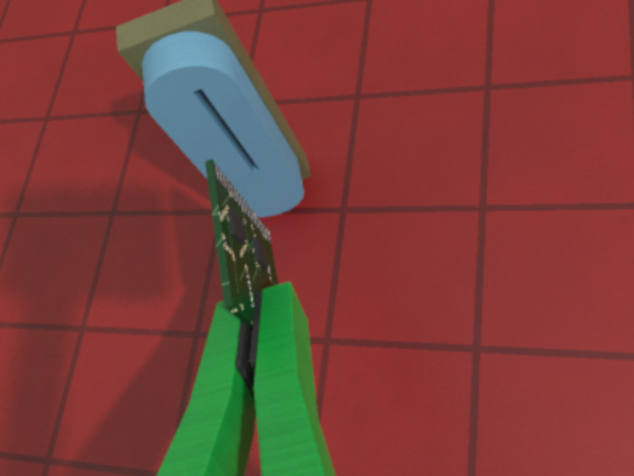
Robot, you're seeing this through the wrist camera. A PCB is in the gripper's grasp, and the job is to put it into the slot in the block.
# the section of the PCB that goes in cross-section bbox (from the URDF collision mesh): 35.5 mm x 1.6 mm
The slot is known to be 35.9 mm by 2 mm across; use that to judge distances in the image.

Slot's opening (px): (230, 135)
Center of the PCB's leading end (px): (240, 199)
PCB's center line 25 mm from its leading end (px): (255, 296)
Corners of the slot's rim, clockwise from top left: (193, 91), (201, 88), (260, 170), (253, 172)
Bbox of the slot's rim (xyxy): [193, 88, 260, 172]
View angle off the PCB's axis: 58°
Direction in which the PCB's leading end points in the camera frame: [-0.18, -0.88, 0.43]
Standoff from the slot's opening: 1.85 cm
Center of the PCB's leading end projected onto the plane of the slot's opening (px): (230, 135)

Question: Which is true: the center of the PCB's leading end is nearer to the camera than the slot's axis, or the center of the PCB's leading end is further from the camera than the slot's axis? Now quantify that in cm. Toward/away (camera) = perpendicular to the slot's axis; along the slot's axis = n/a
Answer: 0.00 cm
